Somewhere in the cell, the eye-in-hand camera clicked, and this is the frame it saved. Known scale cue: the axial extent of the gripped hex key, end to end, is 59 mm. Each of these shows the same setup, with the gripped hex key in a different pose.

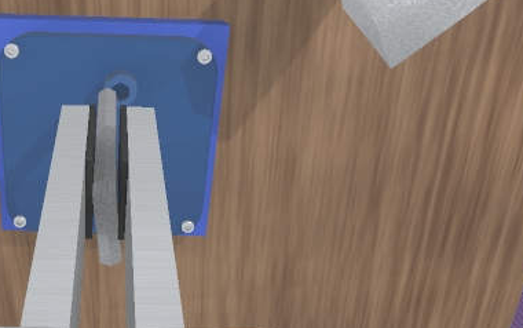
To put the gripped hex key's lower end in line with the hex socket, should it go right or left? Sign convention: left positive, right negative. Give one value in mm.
-4.3
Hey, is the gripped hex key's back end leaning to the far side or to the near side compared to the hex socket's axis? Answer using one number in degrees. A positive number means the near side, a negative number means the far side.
-9
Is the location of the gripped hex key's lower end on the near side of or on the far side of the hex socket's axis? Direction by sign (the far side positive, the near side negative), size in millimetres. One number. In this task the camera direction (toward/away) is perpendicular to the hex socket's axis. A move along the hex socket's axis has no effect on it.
-1.0

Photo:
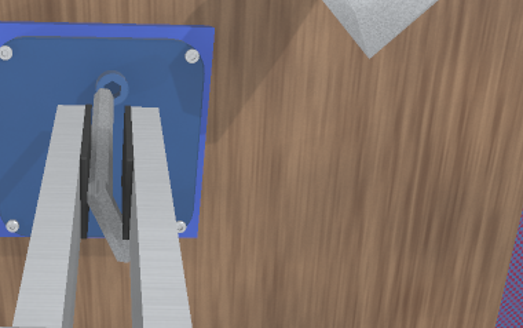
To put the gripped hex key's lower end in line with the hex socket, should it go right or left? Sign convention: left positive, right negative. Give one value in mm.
-3.4
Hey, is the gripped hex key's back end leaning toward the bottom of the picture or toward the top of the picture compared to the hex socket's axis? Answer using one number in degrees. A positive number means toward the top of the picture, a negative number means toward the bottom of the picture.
-14
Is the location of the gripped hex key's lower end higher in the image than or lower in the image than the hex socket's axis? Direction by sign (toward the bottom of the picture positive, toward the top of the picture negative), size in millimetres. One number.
-0.9

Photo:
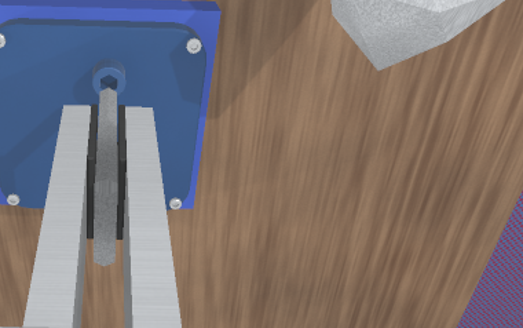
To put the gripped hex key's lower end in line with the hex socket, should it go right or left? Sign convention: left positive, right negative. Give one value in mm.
0.0
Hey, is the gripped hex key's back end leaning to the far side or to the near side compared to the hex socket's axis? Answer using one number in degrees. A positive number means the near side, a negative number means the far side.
0
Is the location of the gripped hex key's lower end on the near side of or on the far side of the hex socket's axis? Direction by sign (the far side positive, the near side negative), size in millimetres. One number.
0.0

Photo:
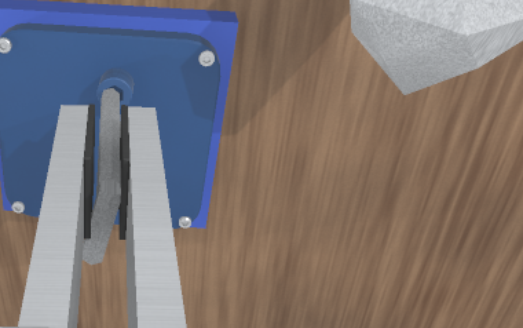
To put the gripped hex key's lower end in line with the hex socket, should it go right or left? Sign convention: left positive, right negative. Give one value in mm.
-1.1
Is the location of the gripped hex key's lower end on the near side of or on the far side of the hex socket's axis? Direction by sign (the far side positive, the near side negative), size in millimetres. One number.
+0.6

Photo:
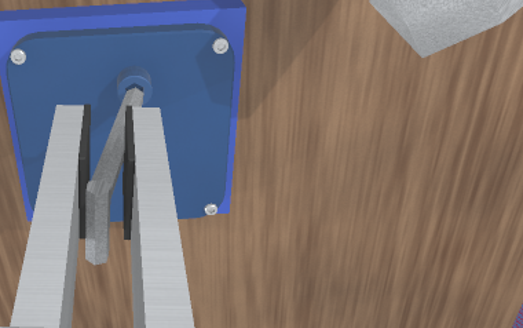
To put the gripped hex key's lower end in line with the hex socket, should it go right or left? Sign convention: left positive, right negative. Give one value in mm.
+0.1
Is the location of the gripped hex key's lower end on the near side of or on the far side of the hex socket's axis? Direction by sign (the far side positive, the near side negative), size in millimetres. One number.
-0.1

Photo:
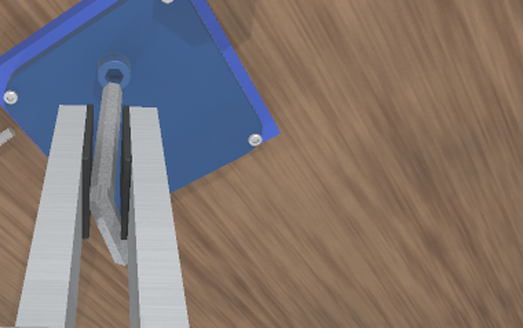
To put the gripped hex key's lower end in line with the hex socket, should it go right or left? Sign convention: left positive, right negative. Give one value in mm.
-0.7
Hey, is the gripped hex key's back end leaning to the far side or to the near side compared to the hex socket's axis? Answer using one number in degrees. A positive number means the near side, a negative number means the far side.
-2
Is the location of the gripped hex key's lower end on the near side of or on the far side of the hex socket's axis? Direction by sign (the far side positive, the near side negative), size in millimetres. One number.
-1.2

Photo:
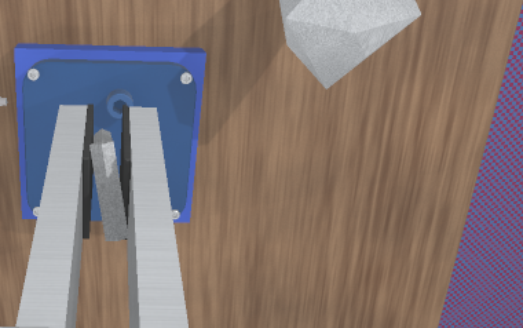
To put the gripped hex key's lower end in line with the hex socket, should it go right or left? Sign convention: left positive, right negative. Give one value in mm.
-6.7
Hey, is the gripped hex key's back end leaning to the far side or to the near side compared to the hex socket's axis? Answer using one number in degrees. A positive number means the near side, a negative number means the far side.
+16
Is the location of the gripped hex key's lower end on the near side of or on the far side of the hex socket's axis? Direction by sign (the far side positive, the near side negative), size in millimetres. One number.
-5.9

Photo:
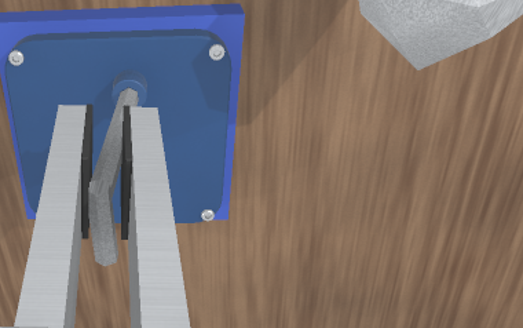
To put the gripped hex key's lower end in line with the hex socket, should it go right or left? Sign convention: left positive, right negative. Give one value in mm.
+0.2
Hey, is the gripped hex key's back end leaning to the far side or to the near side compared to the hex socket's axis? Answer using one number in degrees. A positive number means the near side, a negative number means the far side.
-1
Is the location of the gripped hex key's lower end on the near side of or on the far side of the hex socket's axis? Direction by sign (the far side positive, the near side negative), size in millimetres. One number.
-1.5
